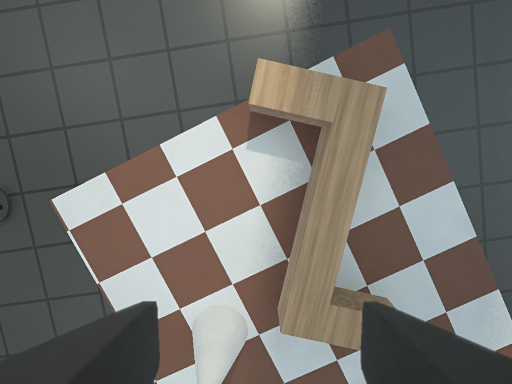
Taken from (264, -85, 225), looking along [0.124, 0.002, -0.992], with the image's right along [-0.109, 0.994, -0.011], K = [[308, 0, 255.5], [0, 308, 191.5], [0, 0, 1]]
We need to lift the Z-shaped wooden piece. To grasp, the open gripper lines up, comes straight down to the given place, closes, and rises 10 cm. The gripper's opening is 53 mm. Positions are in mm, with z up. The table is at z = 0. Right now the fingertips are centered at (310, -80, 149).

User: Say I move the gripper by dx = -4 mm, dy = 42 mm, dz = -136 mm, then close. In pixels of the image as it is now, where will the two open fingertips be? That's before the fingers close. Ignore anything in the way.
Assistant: (282, 221) and (358, 221)

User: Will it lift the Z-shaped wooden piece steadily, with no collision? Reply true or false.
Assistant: true

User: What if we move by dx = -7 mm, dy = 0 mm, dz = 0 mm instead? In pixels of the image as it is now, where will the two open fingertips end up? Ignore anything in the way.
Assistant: (160, 308) and (365, 308)

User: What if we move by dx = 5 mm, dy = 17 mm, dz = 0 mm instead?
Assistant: (220, 355) and (421, 356)

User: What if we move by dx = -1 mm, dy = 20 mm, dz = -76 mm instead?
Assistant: (246, 248) and (351, 248)

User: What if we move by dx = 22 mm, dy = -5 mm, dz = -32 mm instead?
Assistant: (170, 336) and (312, 336)

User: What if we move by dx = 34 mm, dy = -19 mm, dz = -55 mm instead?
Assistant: (151, 328) and (268, 329)

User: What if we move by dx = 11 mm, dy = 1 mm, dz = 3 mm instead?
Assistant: (155, 378) and (361, 380)
